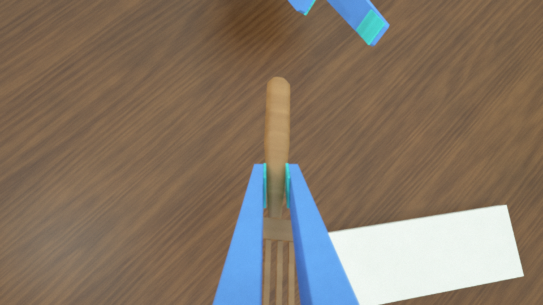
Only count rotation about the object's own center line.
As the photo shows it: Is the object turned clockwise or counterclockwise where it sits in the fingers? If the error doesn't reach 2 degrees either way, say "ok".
Clockwise

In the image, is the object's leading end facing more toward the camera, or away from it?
Away

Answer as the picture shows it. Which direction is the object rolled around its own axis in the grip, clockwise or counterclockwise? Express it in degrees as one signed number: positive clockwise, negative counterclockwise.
+11.4

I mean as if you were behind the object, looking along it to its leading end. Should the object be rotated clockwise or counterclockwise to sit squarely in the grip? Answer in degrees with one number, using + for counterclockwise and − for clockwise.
+11.4
